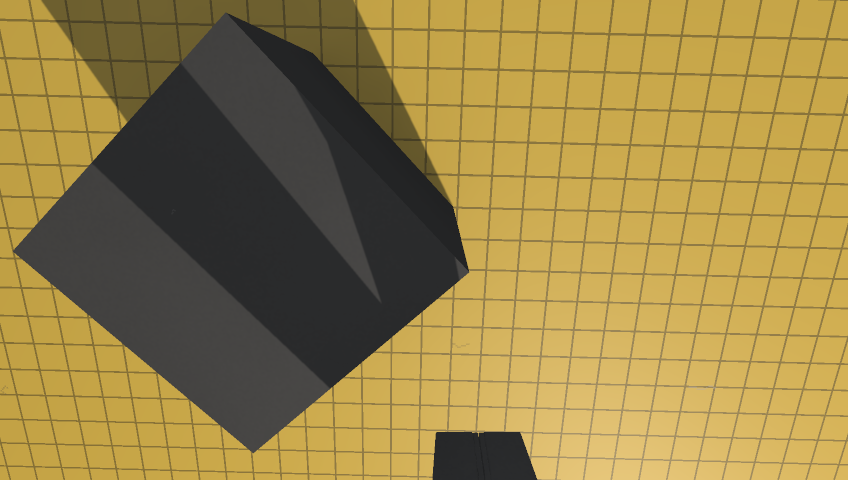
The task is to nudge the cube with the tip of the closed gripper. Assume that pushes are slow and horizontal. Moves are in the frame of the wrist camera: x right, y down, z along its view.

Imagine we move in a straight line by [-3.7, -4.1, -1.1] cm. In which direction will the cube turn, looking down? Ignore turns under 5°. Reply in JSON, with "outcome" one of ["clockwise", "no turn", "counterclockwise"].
{"outcome": "no turn"}

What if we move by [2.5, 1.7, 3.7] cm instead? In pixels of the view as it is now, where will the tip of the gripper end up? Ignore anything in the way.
[548, 462]

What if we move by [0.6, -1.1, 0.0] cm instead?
[502, 415]
